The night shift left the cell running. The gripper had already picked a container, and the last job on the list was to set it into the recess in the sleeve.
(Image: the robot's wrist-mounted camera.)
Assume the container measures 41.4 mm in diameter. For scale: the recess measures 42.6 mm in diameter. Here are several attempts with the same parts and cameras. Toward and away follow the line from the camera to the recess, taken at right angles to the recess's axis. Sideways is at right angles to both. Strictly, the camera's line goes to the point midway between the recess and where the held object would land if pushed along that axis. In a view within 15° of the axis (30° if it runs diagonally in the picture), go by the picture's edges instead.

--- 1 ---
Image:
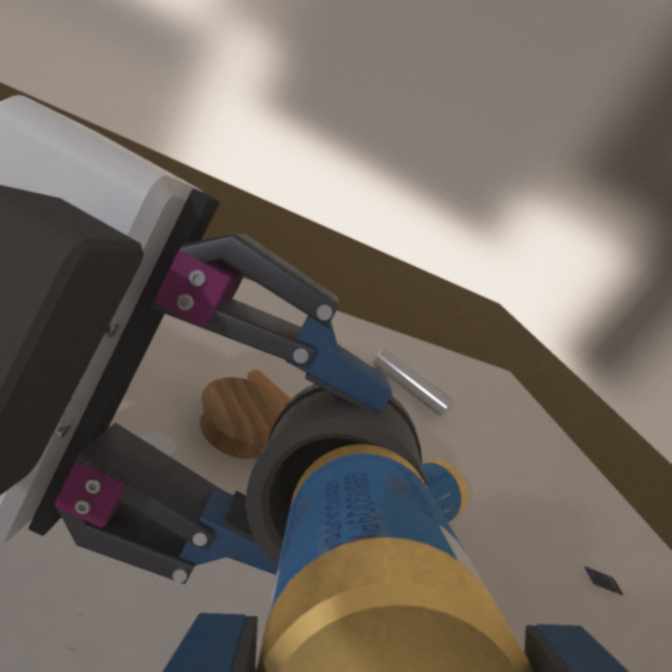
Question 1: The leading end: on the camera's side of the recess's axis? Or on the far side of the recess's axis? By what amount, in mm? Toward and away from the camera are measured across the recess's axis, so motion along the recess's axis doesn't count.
0.7 mm to the camera's side
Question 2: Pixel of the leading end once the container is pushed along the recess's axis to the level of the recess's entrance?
[360, 507]

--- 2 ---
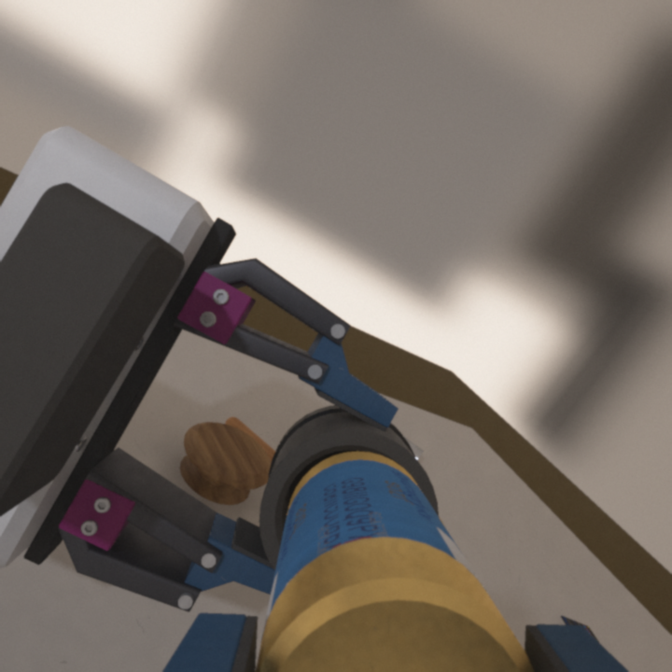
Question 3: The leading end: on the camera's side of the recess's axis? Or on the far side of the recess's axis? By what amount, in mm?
2.3 mm to the camera's side
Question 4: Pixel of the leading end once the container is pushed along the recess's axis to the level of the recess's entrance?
[355, 511]

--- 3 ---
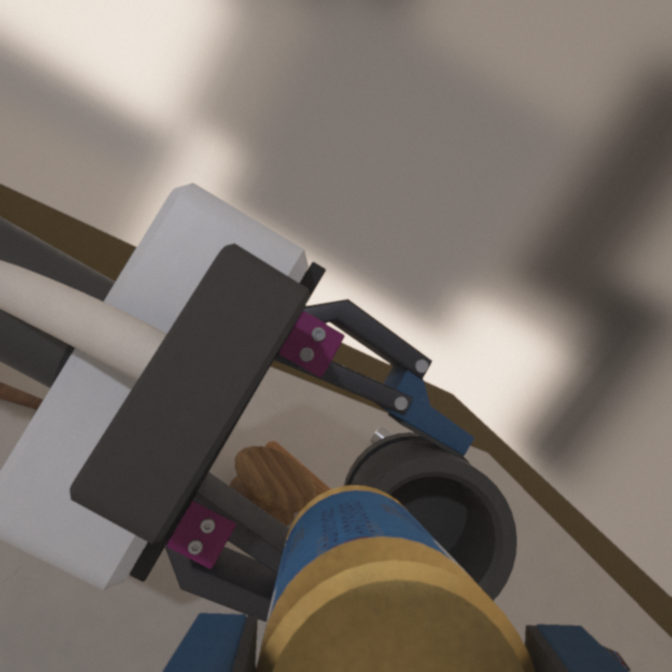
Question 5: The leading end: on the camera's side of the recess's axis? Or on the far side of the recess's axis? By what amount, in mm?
13.5 mm to the camera's side
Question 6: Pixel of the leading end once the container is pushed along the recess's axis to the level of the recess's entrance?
[350, 533]

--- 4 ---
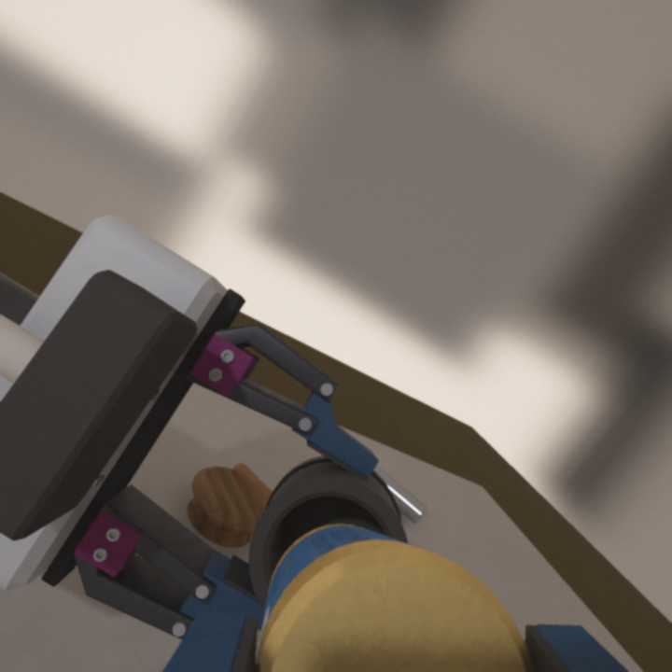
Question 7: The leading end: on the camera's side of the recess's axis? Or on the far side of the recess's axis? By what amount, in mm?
1.4 mm to the far side
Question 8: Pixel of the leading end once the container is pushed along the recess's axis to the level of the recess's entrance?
[340, 564]

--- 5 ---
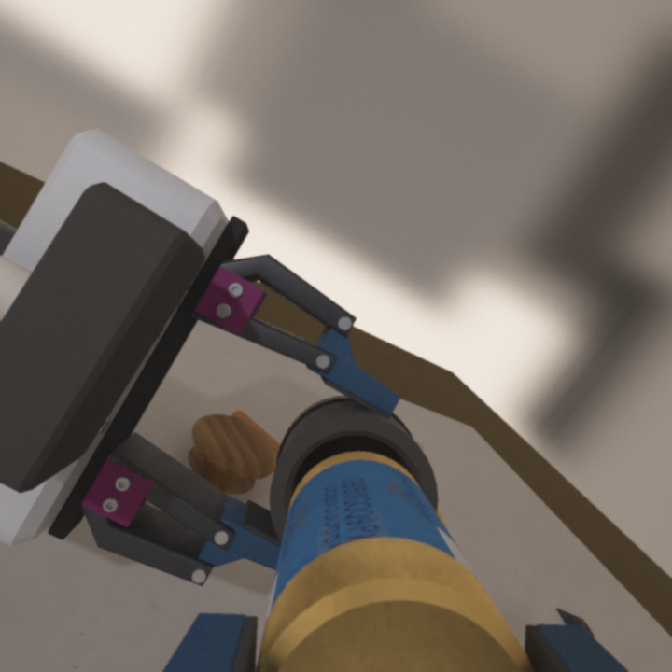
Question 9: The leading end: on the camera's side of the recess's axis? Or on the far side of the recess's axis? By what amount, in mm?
0.0 mm
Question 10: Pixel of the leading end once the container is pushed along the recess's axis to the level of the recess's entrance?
[354, 500]

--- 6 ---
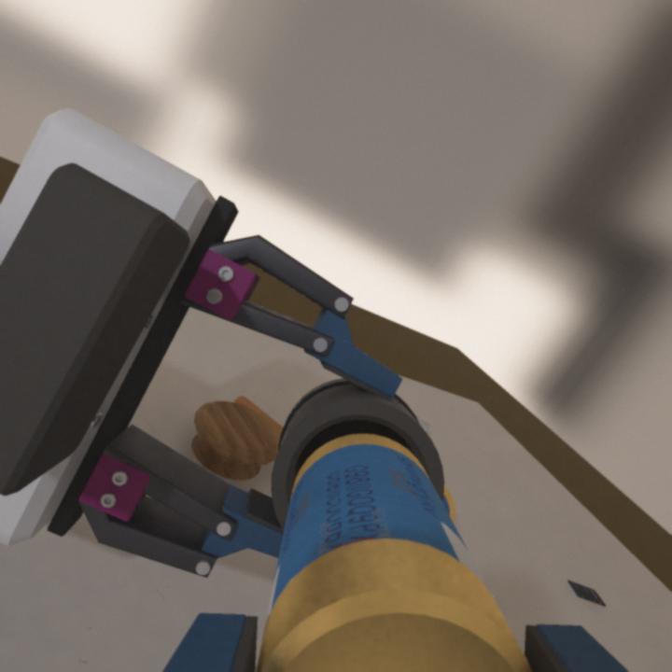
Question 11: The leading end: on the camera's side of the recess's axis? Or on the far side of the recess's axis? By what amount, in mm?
0.1 mm to the camera's side
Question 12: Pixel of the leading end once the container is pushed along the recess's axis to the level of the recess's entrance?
[358, 485]

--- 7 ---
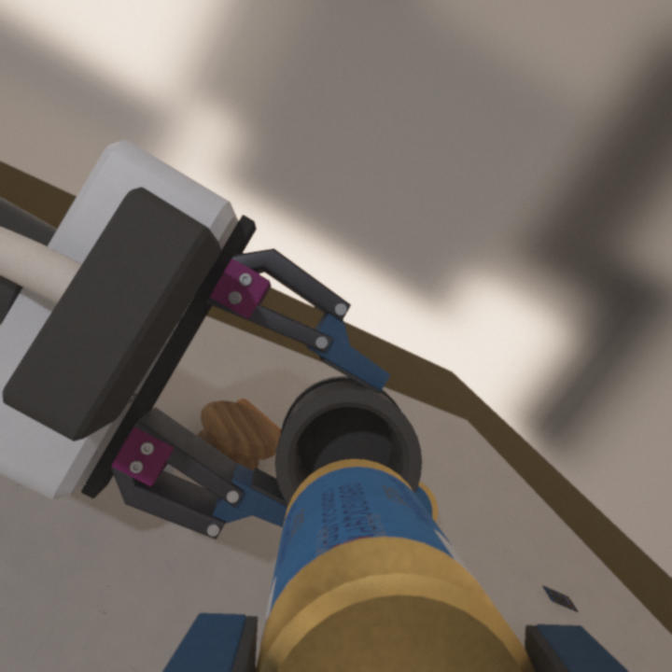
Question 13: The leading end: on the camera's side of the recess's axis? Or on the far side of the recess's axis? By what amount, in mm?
8.5 mm to the far side
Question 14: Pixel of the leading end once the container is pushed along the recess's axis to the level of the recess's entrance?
[347, 486]

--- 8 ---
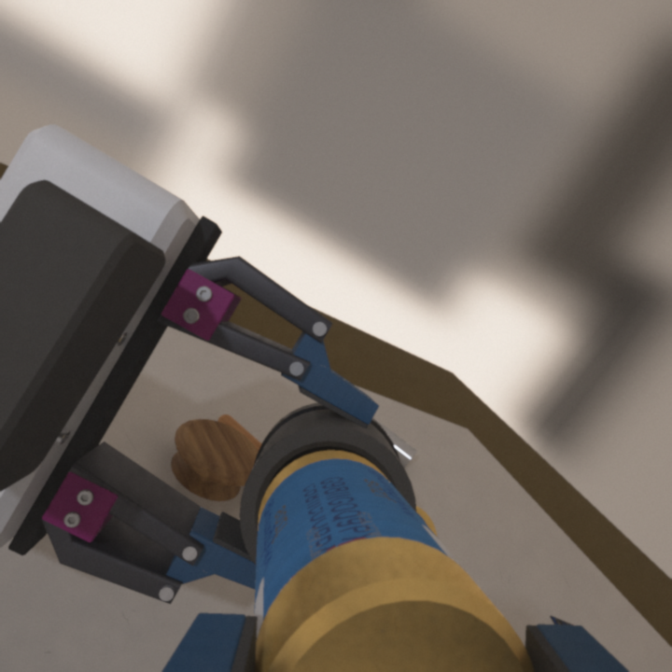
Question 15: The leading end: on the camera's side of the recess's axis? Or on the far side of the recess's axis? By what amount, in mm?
2.5 mm to the camera's side
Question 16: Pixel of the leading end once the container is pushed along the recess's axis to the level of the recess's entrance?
[328, 506]
